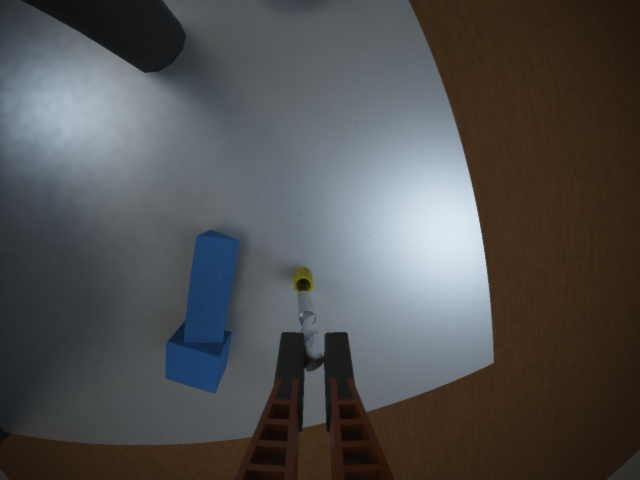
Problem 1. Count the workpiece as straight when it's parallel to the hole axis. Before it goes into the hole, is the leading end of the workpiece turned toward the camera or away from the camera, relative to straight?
away
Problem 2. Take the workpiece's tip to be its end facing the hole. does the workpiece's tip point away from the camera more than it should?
yes
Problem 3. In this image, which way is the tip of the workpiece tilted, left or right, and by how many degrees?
Left, 3 degrees
